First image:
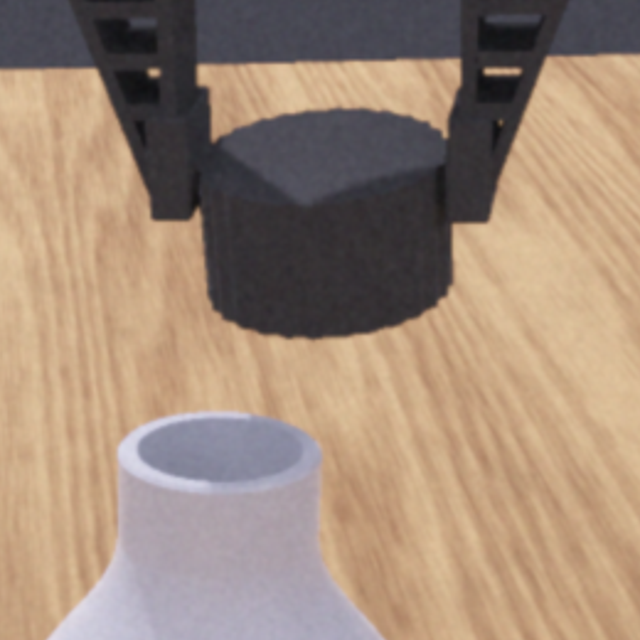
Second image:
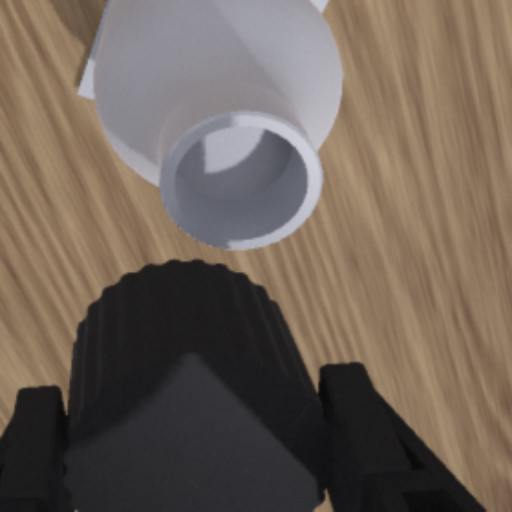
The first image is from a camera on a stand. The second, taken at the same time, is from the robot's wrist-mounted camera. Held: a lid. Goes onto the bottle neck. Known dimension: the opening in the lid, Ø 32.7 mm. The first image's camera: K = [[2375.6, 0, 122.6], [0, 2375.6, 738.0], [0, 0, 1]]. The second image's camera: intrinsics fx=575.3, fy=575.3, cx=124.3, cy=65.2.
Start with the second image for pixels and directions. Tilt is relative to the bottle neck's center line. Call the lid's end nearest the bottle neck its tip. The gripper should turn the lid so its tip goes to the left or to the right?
So the tip goes to the right.
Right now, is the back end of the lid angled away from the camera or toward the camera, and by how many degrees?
Toward the camera, 6.1 degrees
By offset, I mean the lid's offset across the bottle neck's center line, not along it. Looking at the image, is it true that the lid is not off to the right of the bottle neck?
Yes
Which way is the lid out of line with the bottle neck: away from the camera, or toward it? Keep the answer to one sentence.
It is out of line away from the camera.
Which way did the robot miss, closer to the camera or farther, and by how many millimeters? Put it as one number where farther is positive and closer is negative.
+20.1 mm
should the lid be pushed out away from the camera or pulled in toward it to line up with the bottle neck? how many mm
pulled in toward the camera, 20.1 mm
